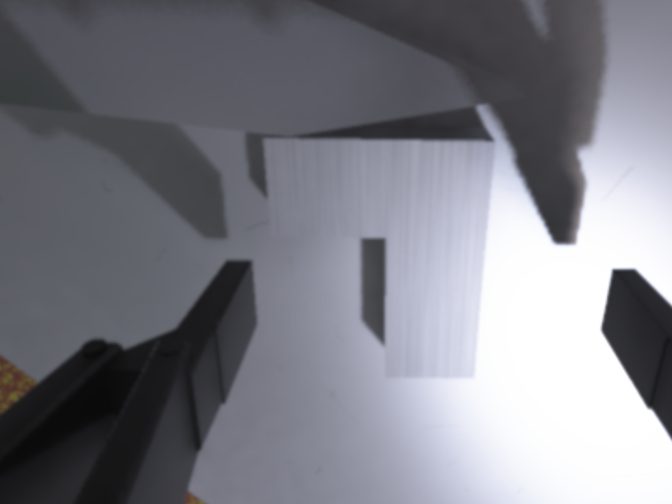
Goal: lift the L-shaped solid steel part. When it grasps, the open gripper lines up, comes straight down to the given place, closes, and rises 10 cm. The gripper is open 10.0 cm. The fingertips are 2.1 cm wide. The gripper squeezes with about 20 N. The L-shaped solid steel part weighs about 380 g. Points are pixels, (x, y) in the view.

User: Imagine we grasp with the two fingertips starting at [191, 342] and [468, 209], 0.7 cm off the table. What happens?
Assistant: A finger hits the L-shaped solid steel part on the way in.
